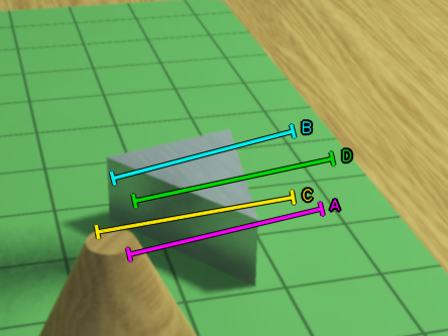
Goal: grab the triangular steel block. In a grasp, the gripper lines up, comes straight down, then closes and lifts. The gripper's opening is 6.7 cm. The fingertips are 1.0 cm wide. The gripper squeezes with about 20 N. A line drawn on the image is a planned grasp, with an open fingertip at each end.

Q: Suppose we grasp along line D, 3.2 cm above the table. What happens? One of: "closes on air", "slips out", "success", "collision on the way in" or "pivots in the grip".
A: closes on air
